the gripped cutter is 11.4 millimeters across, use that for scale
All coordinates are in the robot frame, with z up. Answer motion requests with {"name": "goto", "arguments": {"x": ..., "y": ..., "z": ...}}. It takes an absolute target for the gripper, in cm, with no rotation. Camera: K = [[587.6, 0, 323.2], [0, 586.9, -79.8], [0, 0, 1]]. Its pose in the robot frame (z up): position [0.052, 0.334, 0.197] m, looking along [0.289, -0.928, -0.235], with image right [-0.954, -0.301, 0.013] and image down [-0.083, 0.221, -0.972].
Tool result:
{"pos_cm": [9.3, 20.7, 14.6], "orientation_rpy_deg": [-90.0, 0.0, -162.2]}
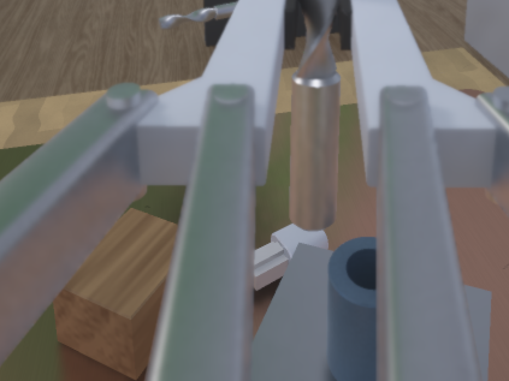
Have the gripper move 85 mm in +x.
{"name": "goto", "arguments": {"x": 17.8, "y": 20.7, "z": 14.6}}
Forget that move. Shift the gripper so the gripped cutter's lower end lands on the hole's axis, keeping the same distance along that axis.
{"name": "goto", "arguments": {"x": 7.8, "y": 20.7, "z": 14.6}}
